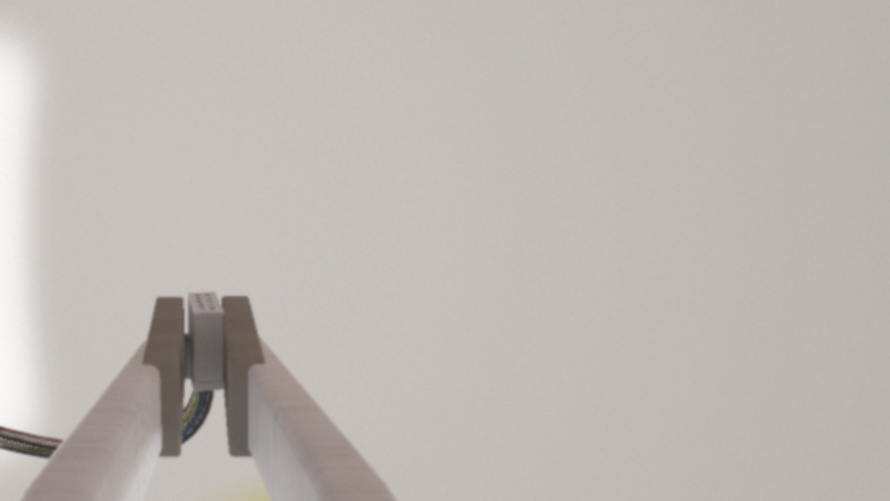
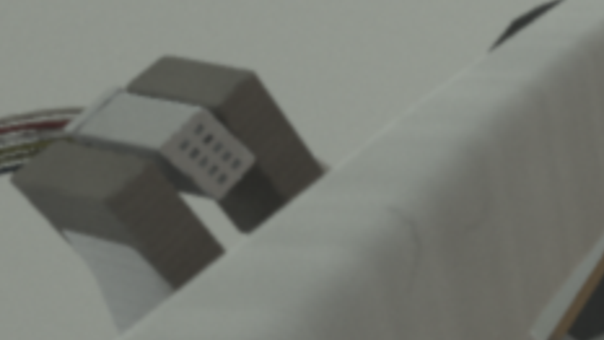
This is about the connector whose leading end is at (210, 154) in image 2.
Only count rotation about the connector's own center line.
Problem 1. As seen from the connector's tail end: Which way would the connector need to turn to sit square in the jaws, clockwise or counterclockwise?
Counterclockwise
